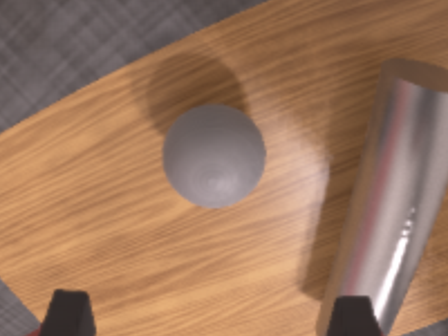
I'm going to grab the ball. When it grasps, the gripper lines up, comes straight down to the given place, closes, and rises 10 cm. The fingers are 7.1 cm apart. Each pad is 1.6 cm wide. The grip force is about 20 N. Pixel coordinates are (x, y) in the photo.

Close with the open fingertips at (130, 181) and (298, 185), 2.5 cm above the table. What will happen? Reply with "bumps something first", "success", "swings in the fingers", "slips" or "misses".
success
